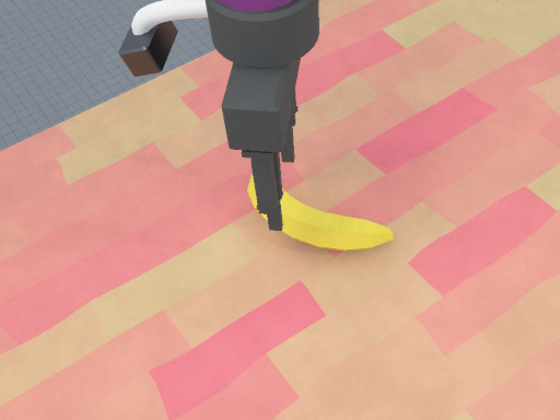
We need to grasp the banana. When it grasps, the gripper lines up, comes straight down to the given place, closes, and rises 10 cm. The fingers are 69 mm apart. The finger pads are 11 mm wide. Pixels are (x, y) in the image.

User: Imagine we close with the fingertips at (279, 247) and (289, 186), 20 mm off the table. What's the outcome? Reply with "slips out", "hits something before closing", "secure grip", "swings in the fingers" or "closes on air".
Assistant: slips out
